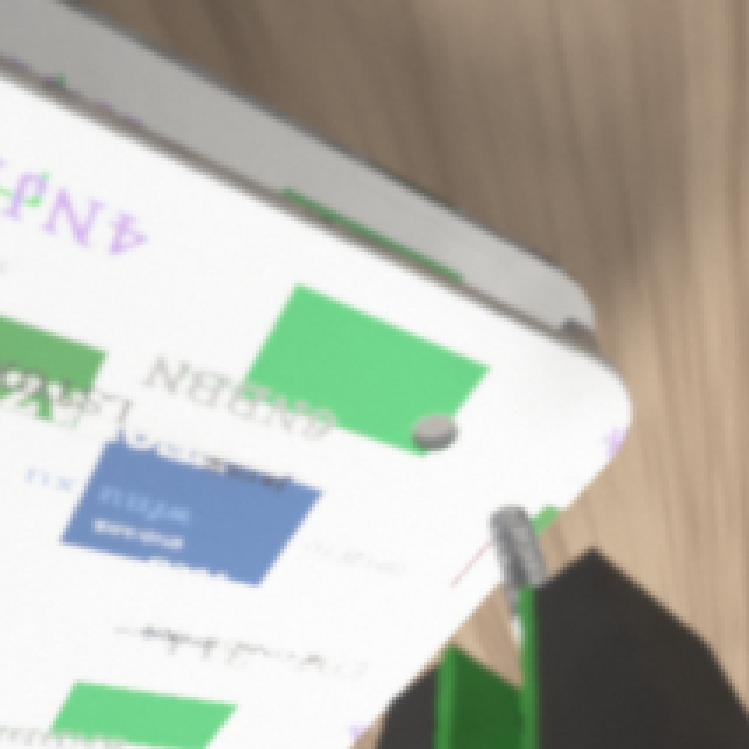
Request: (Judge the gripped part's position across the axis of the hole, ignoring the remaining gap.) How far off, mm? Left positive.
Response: -4 mm
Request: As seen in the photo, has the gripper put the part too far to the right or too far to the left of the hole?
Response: It has put it too far to the right.
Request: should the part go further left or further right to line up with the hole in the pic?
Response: further left
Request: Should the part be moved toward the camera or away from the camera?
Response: toward the camera
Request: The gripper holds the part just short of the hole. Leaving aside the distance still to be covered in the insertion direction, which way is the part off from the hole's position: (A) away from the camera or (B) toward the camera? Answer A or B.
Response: A
